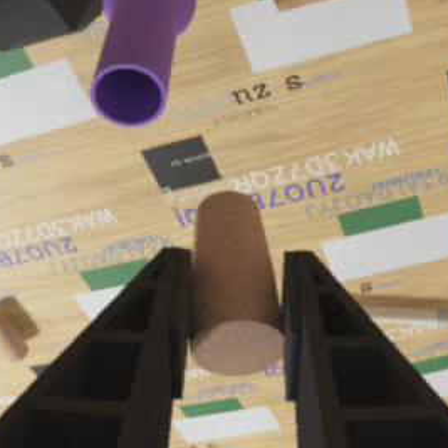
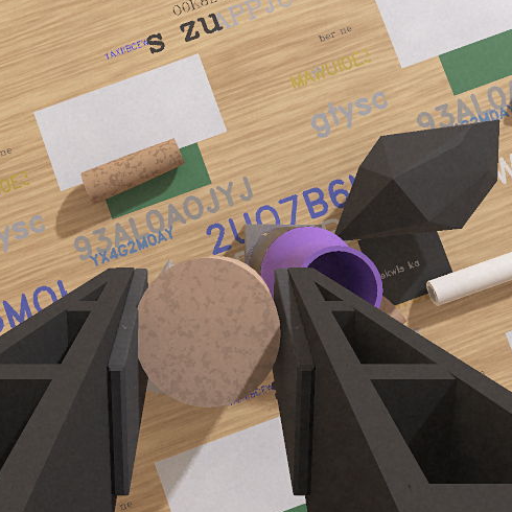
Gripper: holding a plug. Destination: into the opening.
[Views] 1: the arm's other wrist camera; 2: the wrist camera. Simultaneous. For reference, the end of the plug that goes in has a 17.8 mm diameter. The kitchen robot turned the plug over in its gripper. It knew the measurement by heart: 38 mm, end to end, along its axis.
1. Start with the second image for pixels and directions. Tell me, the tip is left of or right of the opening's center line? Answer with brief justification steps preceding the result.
Tip at (224, 301), opening at (338, 289)
Gap along the axis ≈ 43.0 mm
Pushed straight in, it lands at (222, 283)
Its miss has a component of 116.2 px left
Scale that way ≈ 4.13 px/mm
Offset = 116.2 / 4.13 = 28.1 mm
Final answer: Left

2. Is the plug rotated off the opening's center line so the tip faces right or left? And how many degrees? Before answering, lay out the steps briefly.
Tip at (224, 301)
30 mm back along its center line: (211, 323)
If it were straight, that would be at (227, 323)
The difference has a component of 15.9 px left
At about 7.17 px/mm, that's 15.9 / 7.17 = 2.2 mm
Its rear end leans asin(2.2 / 30) = 4° that way, so its tip points right
Final answer: Right, 4°

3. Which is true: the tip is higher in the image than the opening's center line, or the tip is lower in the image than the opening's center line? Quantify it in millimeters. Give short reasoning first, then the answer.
Tip at (224, 301), opening at (338, 289)
Gap along the axis ≈ 43.0 mm
Pushed straight in, it lands at (222, 283)
Its miss has a component of 6.7 px up in the image
Scale that way ≈ 4.17 px/mm
Offset = 6.7 / 4.17 = 1.6 mm
Final answer: Higher, 1.6 mm
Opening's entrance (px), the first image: (128, 96)
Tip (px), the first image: (227, 214)
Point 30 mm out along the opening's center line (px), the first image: (112, 168)
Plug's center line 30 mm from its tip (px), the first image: (235, 317)
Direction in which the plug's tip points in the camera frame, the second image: [0.08, 0.08, 0.99]
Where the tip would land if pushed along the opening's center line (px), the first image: (231, 103)
